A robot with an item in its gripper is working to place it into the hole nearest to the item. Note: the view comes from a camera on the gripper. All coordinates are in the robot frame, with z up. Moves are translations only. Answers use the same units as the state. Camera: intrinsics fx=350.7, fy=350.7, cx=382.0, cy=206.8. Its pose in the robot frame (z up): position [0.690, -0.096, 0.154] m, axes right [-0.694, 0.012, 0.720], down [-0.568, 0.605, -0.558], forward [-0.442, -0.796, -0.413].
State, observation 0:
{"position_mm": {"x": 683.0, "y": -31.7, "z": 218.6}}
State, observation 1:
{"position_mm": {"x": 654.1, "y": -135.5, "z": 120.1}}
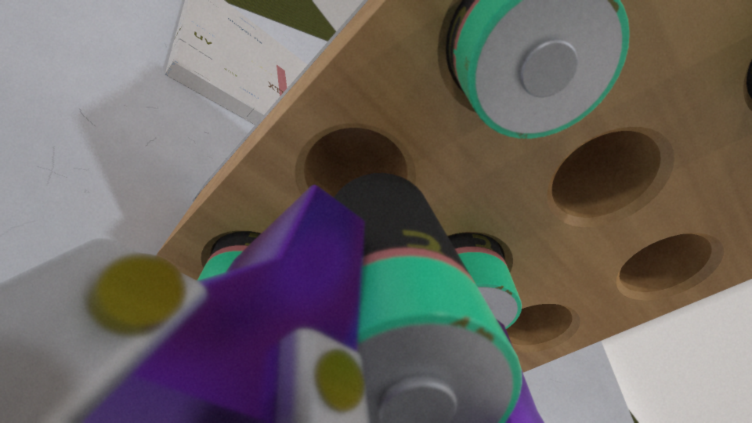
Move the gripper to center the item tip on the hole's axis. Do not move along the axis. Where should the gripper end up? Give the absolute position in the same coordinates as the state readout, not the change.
{"x": 662.5, "y": -135.5, "z": 119.9}
